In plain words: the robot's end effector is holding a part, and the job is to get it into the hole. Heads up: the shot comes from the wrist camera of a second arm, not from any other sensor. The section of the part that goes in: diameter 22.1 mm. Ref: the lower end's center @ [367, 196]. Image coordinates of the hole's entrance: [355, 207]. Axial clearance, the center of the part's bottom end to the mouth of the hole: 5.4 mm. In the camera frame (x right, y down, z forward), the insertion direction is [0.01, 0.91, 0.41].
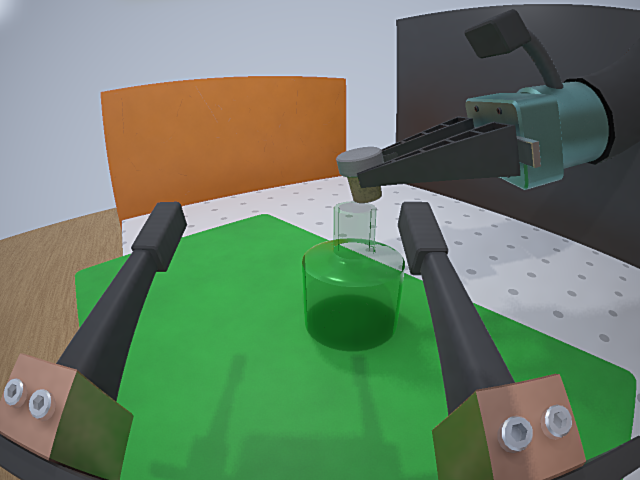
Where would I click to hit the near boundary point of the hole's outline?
[354, 212]
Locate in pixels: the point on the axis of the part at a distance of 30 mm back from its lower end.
[359, 156]
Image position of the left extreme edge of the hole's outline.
[338, 206]
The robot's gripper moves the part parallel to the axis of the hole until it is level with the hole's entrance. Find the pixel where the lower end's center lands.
[367, 204]
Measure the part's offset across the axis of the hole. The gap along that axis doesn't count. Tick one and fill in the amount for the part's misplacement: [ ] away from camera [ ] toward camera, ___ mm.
Away from camera, 8.2 mm
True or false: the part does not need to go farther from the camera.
True
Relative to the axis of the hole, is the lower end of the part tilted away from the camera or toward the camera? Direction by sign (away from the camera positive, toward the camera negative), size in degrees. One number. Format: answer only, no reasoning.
6.5
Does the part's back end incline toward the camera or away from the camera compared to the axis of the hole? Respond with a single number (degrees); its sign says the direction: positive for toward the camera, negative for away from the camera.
6.5
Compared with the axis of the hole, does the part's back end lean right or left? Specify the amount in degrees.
left, 12.4°
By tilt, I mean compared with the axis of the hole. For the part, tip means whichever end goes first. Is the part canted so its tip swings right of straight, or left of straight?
Right
